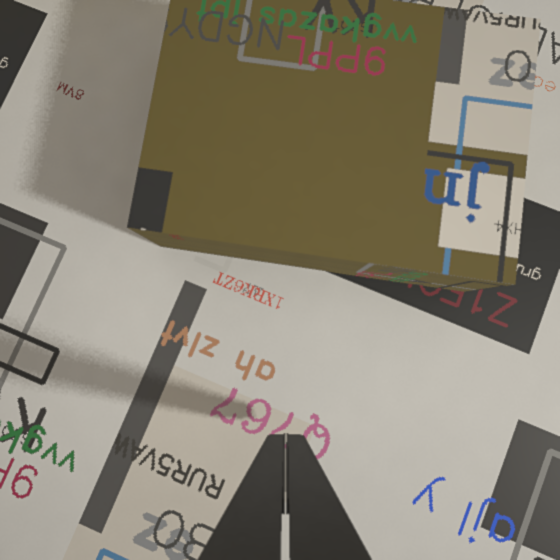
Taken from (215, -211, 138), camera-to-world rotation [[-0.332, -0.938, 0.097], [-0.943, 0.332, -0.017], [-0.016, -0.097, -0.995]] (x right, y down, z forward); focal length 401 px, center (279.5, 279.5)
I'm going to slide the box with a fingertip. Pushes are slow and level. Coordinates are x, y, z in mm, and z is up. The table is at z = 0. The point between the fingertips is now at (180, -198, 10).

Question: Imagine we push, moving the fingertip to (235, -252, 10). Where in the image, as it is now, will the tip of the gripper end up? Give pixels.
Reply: (384, 218)

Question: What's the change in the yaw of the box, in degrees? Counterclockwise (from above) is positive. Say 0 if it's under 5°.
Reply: 15

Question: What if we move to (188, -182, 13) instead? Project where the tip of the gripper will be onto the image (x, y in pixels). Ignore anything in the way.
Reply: (229, 434)

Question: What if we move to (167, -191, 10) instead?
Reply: (277, 488)
